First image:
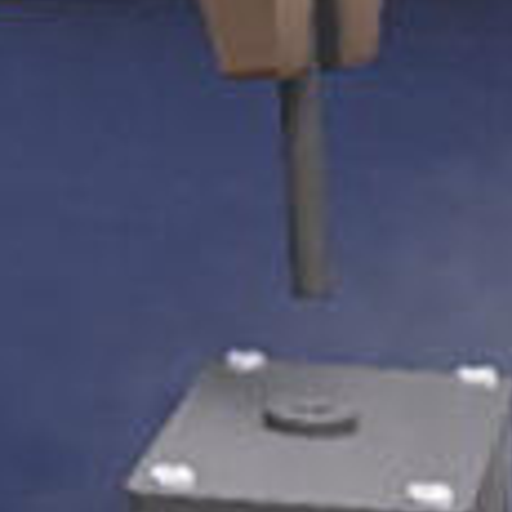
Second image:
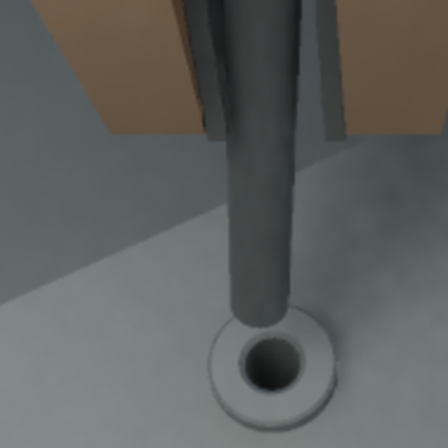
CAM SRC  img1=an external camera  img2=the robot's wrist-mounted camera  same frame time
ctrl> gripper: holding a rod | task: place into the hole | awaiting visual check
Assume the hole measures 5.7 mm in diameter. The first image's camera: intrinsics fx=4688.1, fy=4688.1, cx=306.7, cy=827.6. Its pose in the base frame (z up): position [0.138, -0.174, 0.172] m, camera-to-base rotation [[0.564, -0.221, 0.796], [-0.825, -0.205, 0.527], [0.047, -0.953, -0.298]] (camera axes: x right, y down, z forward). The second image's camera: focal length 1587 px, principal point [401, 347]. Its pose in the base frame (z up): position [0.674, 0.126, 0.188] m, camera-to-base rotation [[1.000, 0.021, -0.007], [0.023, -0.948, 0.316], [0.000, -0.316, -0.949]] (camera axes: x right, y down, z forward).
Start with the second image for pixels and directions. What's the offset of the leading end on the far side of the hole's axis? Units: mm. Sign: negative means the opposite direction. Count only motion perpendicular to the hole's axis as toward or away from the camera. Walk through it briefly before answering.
The second image: leading end at [259, 304], hole at [272, 362]
The first image: leading end at [312, 296], hole at [311, 407]
Let g be the gap along the axis, d the offset away from the second image's camera, and s the offset to the right in the second image
s ≈ 0.2 mm
In the second image it looks 5.5 mm out along the axis: 0.32 g + 0.95 d = 5.5
In the first image it looks 14.9 mm out along the axis: 0.98 g + 0.06 d + 0.2 s = 14.9
Solving: g = 15.1 mm, d = 0.7 mm
=> +0.7
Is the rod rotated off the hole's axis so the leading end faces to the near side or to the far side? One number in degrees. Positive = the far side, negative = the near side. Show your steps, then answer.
Leading end at [259, 304]
30 mm back along its center line: [261, 100]
If it were straight, that would be at [224, 165]
The difference has a component of 58.7 px to the far side
At about 12.13 px/mm, that's 58.7 / 12.13 = 4.8 mm
Its rear end leans asin(4.8 / 30) = 9° that way, so its leading end points to the near side
=> -9
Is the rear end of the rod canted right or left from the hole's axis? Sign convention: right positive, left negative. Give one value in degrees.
+7
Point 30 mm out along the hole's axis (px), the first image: [322, 188]
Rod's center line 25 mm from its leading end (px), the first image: [300, 110]
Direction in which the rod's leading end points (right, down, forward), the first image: [0.07, 0.99, 0.13]
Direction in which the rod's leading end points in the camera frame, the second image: [-0.08, 0.49, 0.87]
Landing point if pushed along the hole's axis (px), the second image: [272, 356]
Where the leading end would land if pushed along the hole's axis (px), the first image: [307, 406]
